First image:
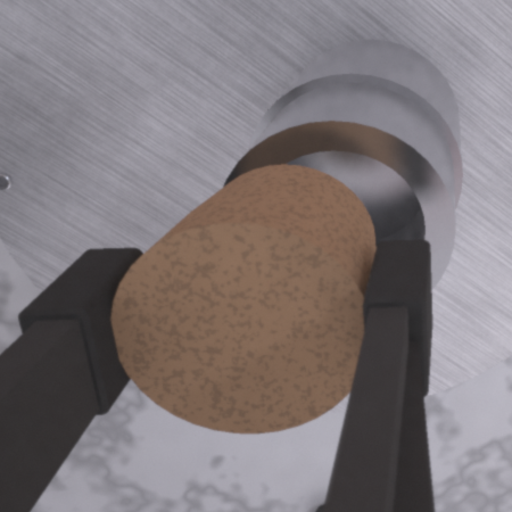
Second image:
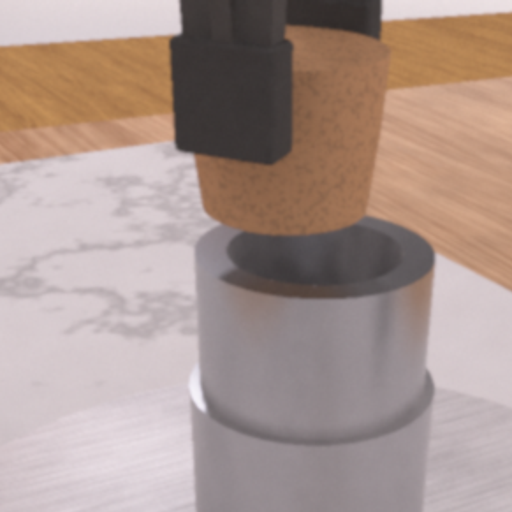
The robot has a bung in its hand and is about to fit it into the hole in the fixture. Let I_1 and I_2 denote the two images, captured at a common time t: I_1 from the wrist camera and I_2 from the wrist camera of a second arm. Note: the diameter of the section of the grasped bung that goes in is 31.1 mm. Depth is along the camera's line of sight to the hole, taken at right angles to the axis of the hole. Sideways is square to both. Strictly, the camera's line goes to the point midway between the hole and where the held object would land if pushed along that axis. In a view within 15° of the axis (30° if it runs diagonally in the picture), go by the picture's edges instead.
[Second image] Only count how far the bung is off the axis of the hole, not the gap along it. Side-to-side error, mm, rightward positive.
-5 mm
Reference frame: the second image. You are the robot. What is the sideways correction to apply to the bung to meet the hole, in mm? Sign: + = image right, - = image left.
+5 mm
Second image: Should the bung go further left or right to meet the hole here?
right
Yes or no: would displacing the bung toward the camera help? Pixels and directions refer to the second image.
No
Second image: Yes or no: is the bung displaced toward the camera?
Yes
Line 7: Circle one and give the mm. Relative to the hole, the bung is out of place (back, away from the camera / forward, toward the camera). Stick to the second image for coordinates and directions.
Forward, toward the camera, 4 mm
